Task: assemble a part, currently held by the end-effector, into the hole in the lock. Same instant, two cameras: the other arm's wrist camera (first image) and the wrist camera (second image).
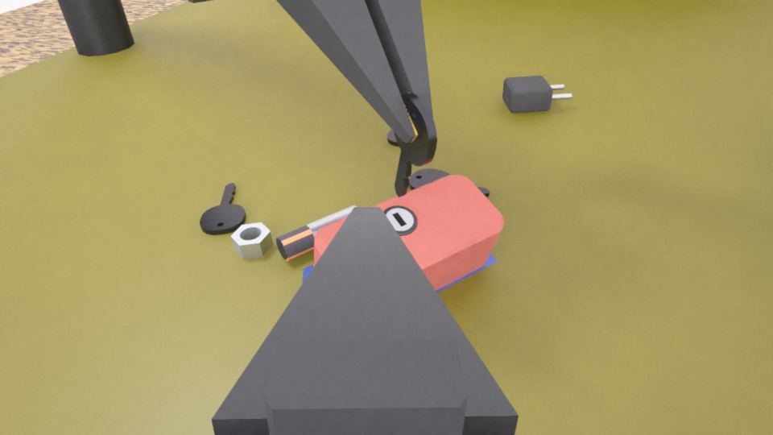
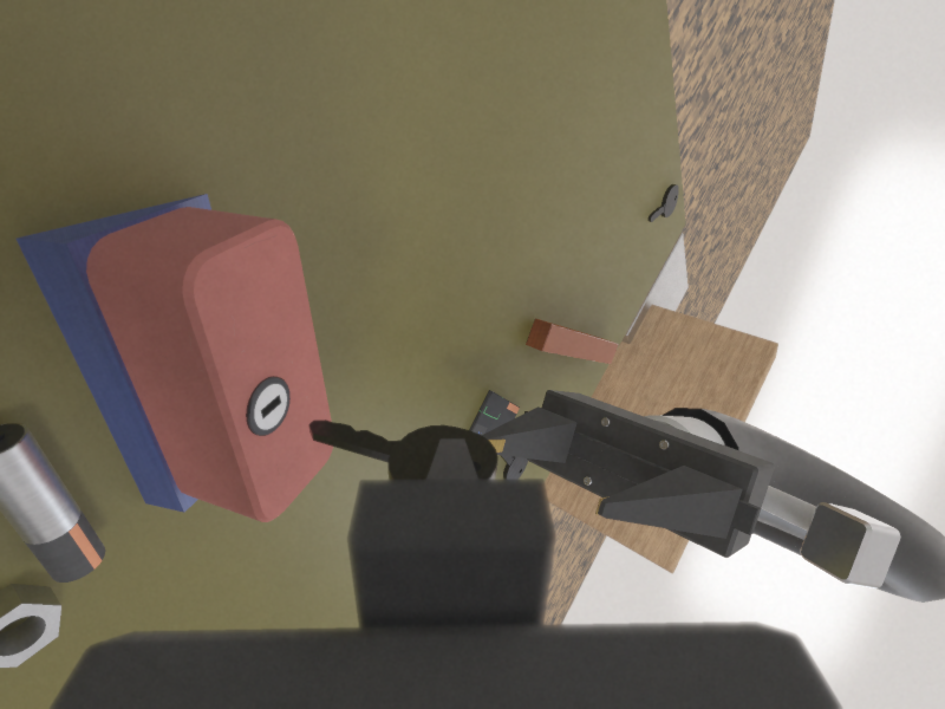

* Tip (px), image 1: [400, 195]
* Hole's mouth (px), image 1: [399, 219]
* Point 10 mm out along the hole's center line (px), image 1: [402, 206]
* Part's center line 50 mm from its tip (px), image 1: [417, 111]
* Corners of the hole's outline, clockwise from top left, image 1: [391, 214], [397, 212], [406, 224], [401, 226]
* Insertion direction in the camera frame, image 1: [-0.12, 0.62, 0.78]
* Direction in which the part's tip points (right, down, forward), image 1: [-0.11, 0.60, 0.79]
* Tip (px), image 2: [311, 426]
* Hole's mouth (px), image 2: [271, 406]
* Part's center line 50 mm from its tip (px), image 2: [479, 474]
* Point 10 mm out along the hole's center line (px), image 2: [299, 414]
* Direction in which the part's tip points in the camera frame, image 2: [-0.94, -0.20, 0.29]
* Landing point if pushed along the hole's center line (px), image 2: [266, 413]
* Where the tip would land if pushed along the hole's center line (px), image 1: [395, 216]

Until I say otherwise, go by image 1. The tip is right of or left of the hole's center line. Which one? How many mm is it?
Left, 2.1 mm

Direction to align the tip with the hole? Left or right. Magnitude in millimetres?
Right, 2.1 mm

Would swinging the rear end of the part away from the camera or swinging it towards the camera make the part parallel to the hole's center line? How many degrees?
Away, 1 degree
